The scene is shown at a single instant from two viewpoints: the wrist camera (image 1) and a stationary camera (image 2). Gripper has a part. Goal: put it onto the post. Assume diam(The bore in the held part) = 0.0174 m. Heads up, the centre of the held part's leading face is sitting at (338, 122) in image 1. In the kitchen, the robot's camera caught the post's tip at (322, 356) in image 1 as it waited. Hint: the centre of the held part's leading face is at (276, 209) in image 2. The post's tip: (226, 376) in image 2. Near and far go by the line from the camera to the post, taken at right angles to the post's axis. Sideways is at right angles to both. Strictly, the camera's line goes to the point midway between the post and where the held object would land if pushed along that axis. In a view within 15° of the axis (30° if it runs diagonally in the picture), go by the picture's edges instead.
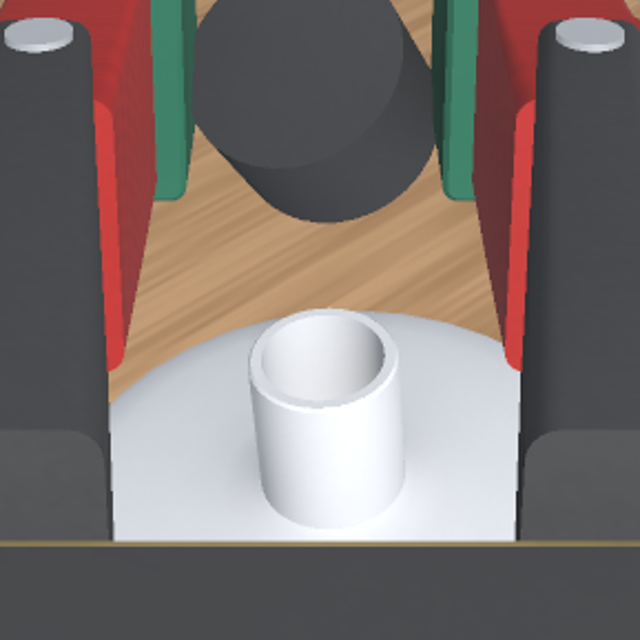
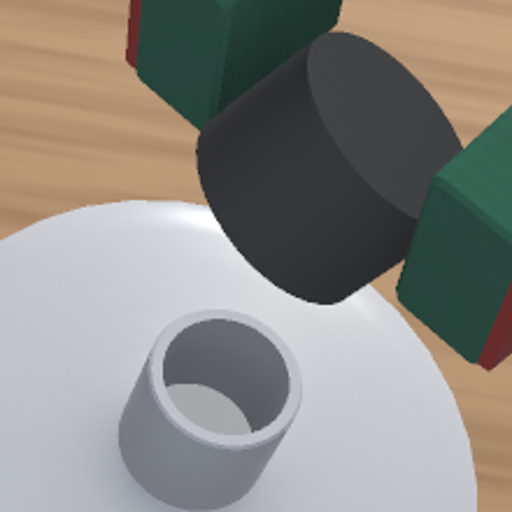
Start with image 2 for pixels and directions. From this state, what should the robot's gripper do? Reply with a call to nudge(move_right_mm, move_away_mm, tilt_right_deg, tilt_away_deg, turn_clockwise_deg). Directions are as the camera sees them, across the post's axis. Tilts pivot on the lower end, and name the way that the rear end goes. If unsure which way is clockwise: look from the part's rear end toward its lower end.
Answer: nudge(2.9, -1.8, -23, -25, 0)
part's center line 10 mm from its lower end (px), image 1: (305, 78)
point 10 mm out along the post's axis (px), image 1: (316, 280)
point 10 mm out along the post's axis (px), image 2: (249, 332)
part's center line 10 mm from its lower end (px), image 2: (357, 151)
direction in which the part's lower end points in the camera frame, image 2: [-0.57, 0.53, 0.62]
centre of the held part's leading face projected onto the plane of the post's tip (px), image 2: (206, 348)
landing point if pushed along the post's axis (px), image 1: (355, 359)
